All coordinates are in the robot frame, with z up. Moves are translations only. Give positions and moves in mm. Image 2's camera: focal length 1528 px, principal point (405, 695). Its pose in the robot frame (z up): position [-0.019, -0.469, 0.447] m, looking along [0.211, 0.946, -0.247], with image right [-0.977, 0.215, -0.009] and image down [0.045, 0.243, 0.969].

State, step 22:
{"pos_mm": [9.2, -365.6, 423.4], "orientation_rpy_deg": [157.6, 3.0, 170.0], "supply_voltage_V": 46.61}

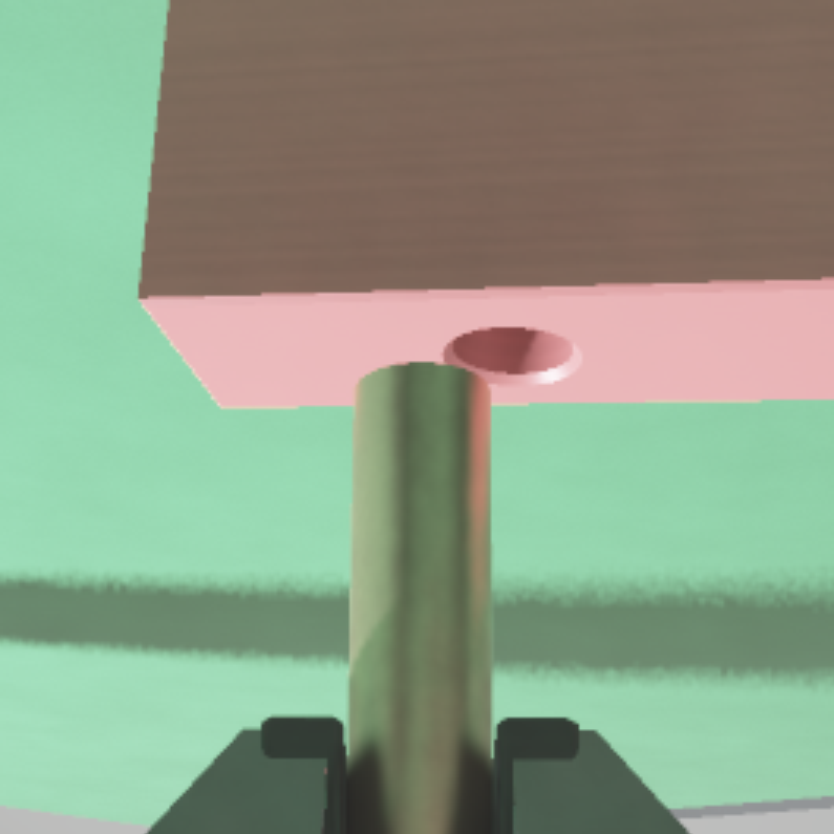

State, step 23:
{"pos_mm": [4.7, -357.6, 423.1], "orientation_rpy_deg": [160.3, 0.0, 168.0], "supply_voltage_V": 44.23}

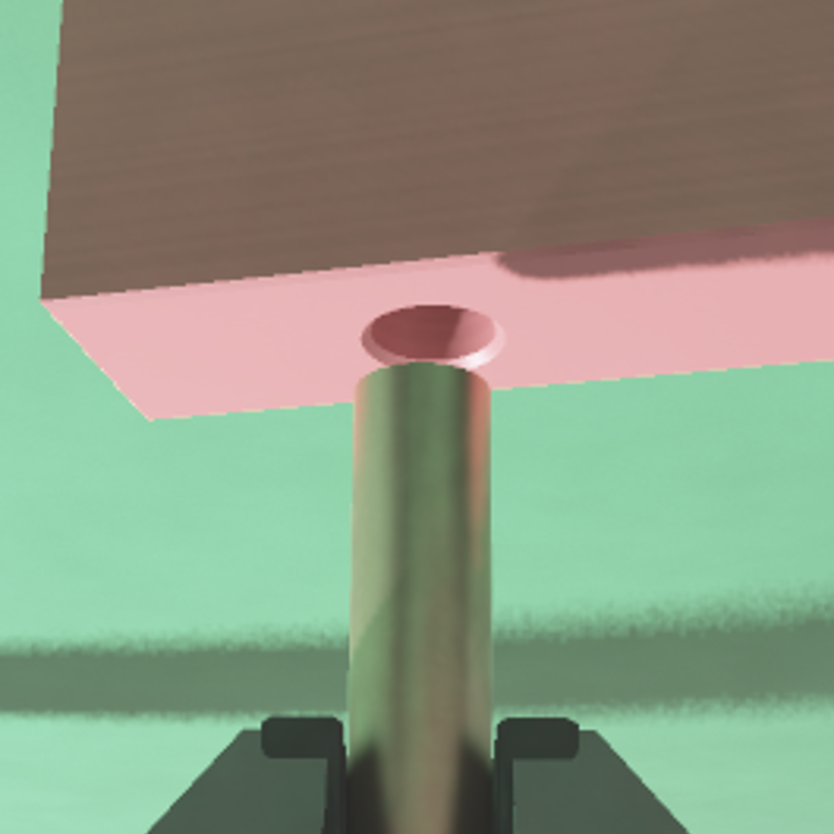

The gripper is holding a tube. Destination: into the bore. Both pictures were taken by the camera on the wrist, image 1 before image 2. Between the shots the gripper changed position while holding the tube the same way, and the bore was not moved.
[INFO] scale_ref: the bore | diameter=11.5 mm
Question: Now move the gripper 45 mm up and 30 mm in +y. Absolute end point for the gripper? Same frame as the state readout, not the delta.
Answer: [4.7, -327.6, 468.1]
